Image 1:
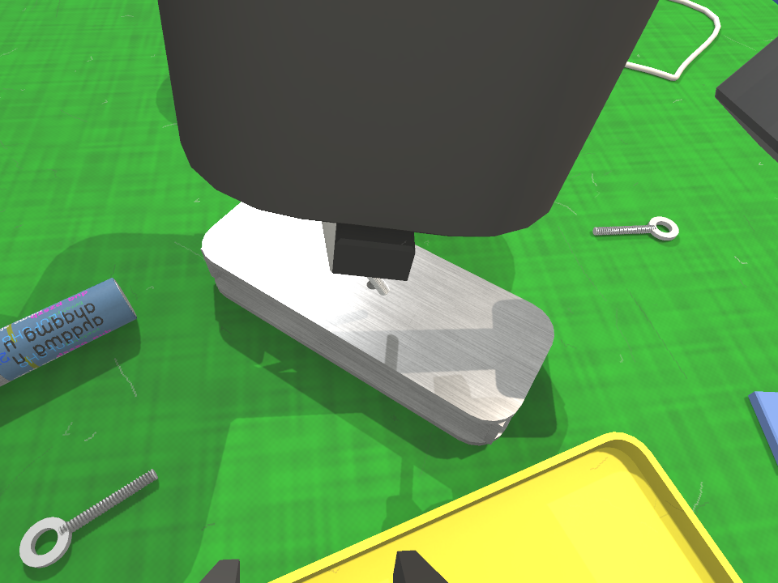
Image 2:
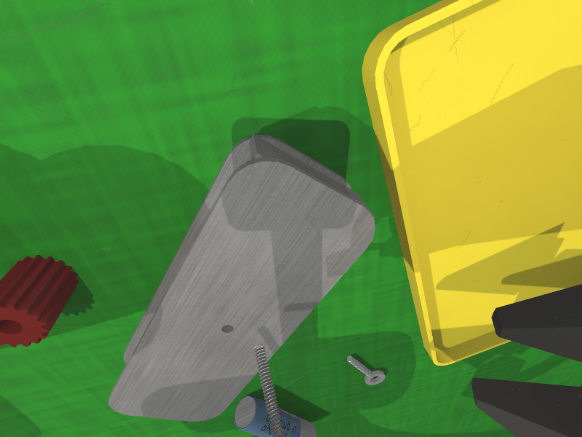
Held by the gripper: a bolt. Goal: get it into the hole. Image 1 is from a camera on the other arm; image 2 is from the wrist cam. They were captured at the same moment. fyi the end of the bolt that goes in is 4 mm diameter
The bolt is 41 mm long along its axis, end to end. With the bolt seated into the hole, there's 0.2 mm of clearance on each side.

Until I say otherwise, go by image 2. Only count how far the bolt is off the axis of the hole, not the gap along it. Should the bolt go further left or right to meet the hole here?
left
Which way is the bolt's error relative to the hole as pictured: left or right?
Right
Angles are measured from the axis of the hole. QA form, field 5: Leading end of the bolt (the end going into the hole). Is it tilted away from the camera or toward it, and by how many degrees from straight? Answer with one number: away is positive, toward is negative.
-20.4°
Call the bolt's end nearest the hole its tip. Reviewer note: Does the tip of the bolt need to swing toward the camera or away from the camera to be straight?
The tip needs to swing 20.4° away from the camera.
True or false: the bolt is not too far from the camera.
True
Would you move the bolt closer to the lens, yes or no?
No
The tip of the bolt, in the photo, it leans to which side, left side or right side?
left
